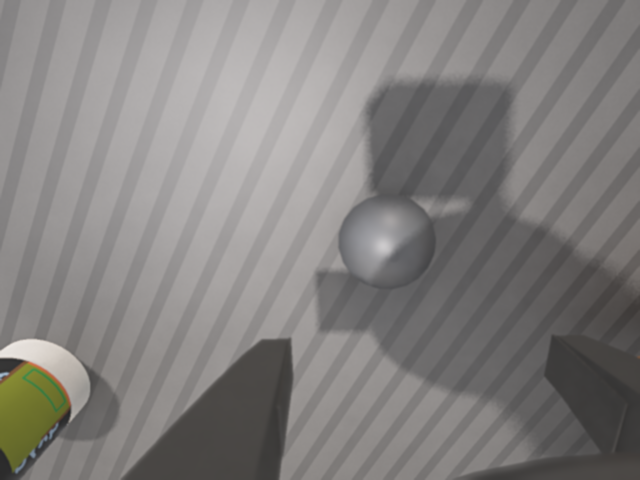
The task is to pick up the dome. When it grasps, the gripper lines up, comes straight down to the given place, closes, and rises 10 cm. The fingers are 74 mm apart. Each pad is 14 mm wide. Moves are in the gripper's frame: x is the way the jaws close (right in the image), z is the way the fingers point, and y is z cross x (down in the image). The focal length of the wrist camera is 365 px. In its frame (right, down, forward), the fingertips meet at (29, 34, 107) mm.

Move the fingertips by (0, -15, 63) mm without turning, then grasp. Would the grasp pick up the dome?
Yes
